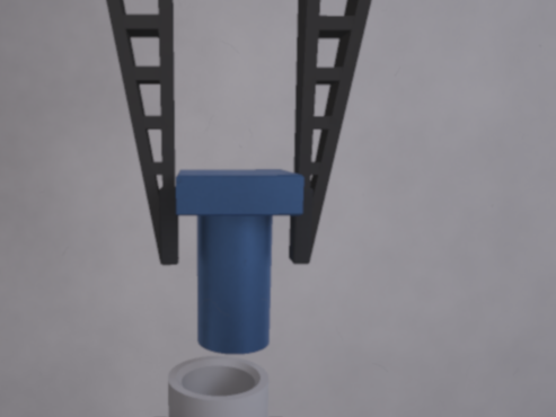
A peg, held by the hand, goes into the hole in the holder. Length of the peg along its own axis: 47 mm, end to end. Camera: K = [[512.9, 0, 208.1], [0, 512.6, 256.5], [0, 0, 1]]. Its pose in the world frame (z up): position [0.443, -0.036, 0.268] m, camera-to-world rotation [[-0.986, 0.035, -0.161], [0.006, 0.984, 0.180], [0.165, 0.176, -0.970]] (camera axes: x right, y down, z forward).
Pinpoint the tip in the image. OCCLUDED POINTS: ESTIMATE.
[233, 340]
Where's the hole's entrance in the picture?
[218, 376]
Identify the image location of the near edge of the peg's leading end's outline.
[233, 354]
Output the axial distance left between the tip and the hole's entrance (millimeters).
11.1 mm
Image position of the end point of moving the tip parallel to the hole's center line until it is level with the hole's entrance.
[232, 376]
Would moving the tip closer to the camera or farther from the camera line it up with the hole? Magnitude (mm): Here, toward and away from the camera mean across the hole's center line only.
farther, 0.2 mm
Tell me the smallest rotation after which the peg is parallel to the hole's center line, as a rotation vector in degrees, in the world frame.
[0, 0, 0]
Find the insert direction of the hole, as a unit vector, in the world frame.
[0.00, 1.00, -0.03]
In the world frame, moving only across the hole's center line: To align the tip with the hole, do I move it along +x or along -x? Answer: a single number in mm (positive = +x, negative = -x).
+4.1
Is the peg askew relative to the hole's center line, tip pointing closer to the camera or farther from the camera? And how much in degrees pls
0 deg
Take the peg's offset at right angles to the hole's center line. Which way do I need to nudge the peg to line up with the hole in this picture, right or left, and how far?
Left, 4.3 mm
